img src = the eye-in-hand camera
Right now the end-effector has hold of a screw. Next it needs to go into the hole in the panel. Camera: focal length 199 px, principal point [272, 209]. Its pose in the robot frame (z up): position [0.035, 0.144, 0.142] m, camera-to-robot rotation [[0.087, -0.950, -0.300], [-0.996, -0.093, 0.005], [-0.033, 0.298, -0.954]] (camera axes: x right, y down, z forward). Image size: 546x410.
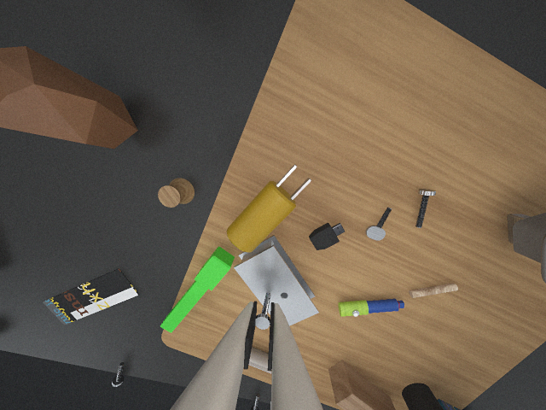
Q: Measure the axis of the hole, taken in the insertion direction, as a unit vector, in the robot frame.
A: [0.00, 0.00, -1.00]
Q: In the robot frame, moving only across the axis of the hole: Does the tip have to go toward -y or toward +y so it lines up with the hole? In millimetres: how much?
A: -y, 12 mm
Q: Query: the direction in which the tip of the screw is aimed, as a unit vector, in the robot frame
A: [-0.04, -0.09, -0.99]
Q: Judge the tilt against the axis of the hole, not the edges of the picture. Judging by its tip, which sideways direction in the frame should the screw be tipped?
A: Left
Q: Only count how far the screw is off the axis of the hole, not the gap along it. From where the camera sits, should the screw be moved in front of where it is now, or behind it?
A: behind
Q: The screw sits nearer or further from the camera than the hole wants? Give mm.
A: Nearer, 1 mm.
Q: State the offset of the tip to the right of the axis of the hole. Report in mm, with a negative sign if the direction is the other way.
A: -12
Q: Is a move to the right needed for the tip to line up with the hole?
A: Yes
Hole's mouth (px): [284, 295]
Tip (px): [268, 294]
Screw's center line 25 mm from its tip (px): [262, 320]
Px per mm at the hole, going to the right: 1.3
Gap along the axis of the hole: 0 mm
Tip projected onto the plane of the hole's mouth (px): [268, 293]
